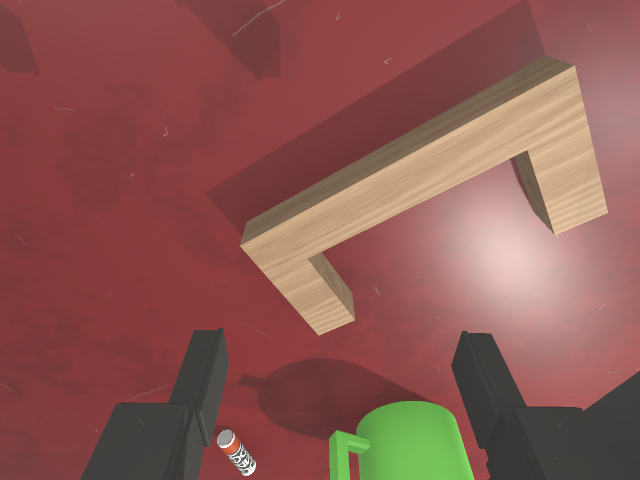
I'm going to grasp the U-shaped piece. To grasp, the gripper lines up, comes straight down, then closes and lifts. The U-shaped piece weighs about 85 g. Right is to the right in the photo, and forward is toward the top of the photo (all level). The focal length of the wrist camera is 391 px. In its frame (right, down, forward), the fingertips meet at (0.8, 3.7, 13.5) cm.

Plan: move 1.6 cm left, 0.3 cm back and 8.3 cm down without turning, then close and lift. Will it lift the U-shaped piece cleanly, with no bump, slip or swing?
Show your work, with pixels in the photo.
Open fingertips: (228, 226) and (379, 228)
Their height above the table: 0.7 cm
Way in: clear.
The fingers overlap it by 1.5 cm from their tips.
Width at the pads: 6.0 cm
Once gripped, the pads press on it about 20° from head-on.
Weight: about 85 g
Center of mass: (405, 201), 5.7 cm horizontally from the middle of where it's gripped
The pads can hold that.
Answer: Yes
